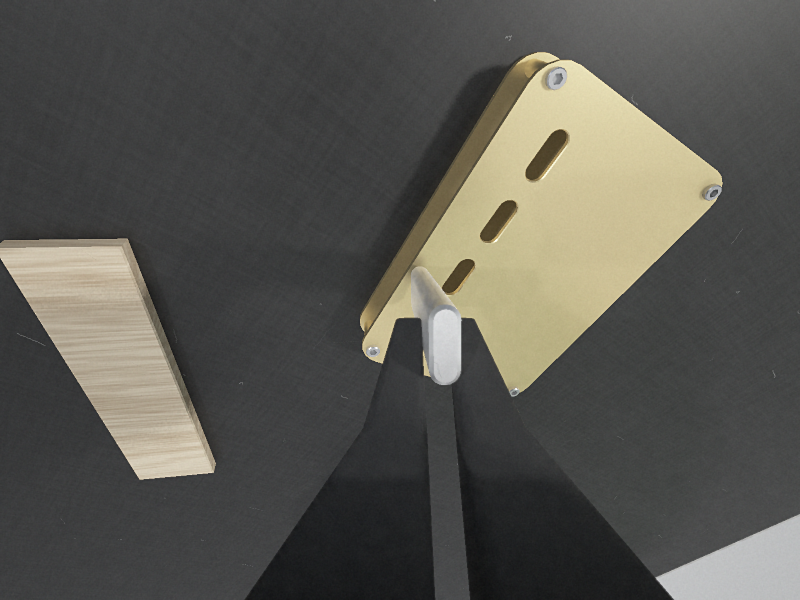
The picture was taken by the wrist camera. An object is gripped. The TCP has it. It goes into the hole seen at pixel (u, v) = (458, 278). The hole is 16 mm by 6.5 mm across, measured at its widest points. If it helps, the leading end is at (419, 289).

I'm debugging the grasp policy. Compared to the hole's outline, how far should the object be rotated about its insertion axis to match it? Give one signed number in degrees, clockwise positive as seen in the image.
28°
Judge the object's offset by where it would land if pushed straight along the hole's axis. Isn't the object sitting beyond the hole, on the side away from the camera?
No
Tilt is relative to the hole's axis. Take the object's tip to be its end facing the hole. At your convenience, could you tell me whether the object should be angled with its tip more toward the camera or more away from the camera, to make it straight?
Toward
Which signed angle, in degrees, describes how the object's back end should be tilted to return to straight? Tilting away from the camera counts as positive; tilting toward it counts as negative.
+27°
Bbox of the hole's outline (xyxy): [442, 259, 475, 295]
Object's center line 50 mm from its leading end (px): (437, 329)
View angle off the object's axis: 11°
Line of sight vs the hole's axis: 39°
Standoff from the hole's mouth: 5.1 mm
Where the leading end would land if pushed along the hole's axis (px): (417, 280)
